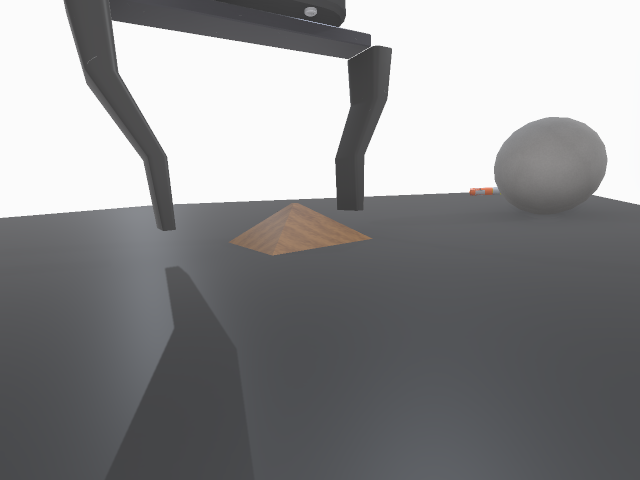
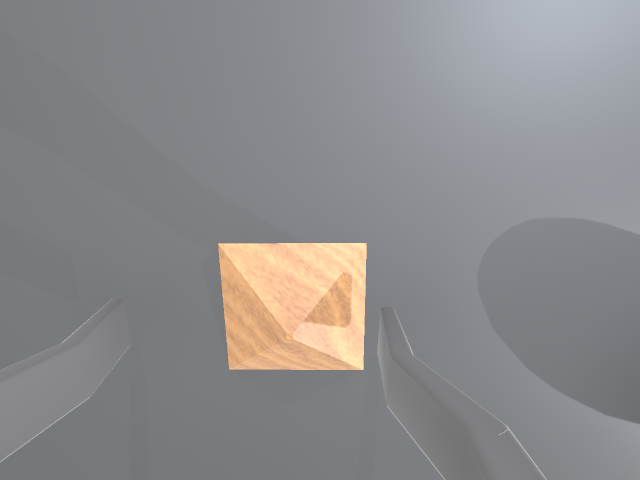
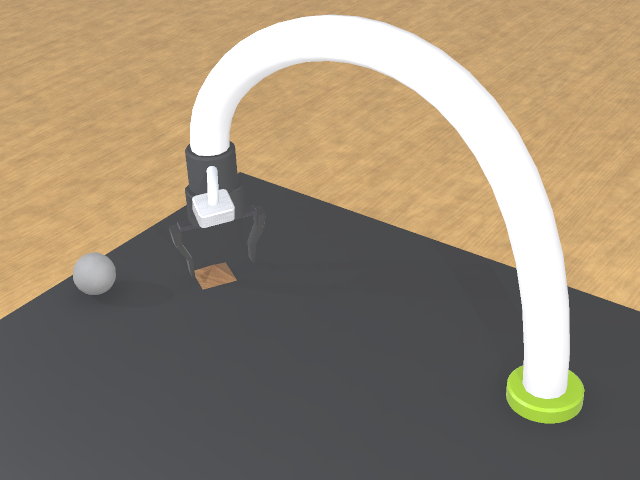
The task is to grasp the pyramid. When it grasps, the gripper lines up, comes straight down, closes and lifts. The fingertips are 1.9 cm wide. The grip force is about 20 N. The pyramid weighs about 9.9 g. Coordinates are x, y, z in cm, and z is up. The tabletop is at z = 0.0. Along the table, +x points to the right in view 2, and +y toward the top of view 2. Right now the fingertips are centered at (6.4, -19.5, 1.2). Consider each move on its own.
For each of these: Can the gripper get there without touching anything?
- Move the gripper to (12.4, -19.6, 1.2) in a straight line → No
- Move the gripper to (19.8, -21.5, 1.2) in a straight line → No
